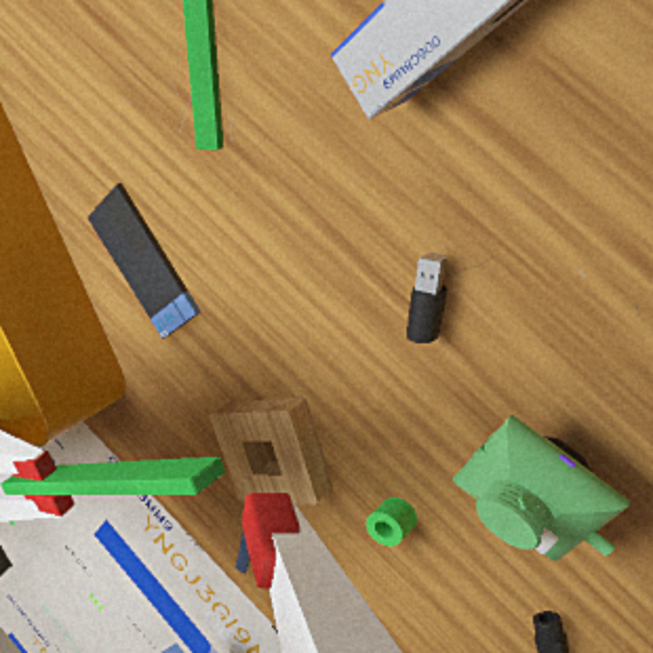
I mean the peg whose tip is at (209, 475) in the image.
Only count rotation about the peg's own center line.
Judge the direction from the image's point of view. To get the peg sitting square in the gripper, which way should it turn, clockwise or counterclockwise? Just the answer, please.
Counterclockwise
